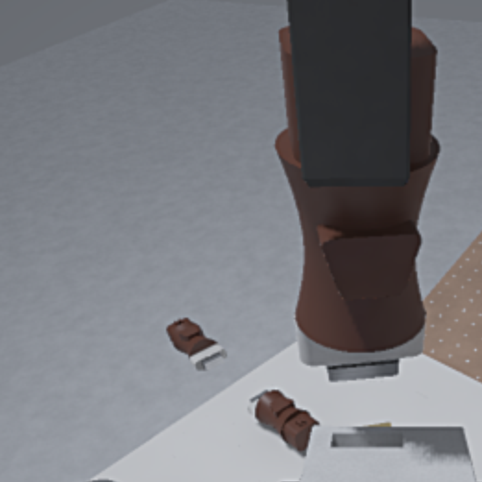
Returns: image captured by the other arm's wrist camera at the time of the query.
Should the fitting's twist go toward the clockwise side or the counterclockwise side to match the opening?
clockwise
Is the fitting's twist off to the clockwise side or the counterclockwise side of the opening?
counterclockwise
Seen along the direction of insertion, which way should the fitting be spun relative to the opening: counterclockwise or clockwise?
It should be spun clockwise.
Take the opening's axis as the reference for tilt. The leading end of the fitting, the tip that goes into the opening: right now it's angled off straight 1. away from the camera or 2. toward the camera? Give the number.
1
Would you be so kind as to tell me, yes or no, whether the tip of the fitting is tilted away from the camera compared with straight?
Yes
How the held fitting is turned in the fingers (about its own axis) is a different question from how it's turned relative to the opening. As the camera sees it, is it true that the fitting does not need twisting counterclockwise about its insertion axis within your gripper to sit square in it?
Yes
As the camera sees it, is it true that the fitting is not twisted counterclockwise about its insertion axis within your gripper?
No
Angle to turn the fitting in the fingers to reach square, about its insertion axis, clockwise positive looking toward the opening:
+11.4°
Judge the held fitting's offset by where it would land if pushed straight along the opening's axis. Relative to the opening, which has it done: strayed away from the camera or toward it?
away
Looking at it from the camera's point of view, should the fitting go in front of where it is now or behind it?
front
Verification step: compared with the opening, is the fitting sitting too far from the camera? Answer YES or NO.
YES
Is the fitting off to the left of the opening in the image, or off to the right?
It's off to the left.
